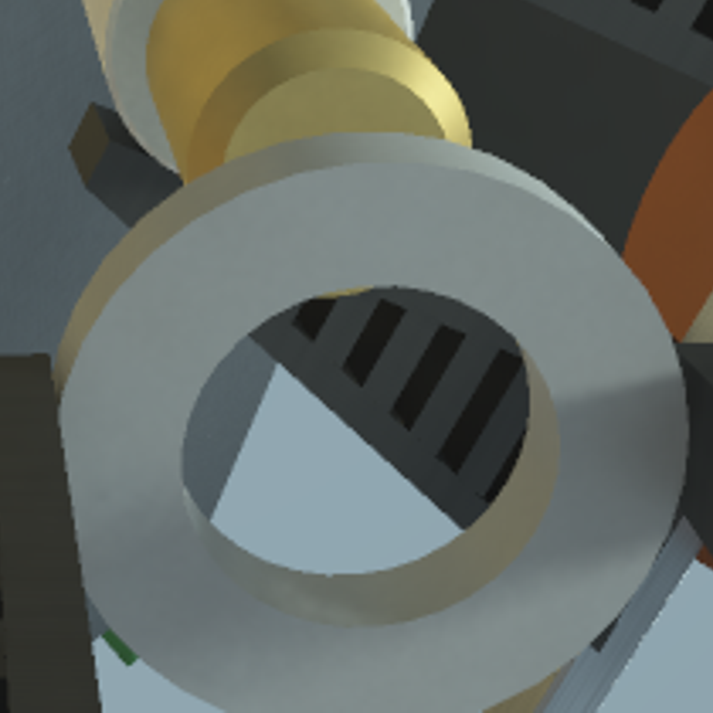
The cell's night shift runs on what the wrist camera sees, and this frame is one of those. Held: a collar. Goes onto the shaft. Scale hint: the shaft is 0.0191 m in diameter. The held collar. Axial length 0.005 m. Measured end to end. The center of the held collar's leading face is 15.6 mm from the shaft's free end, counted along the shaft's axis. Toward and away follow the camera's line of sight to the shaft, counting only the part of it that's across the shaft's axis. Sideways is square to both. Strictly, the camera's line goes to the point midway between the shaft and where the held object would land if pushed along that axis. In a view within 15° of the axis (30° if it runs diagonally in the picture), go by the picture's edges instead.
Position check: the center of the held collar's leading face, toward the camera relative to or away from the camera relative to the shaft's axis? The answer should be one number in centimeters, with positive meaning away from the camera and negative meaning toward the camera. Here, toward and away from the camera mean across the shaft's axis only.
0.60
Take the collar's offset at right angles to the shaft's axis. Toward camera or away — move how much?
6.0 mm toward the camera.
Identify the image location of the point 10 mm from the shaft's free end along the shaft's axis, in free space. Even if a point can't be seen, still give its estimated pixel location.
(375, 241)
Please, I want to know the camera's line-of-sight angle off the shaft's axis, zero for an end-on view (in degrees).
26 degrees
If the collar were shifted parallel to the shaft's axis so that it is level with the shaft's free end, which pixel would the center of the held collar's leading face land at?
(293, 292)
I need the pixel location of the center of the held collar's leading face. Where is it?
(349, 415)
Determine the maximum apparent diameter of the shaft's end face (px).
231 px
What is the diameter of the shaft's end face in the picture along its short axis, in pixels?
211 px
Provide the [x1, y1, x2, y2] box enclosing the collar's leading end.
[47, 129, 649, 678]
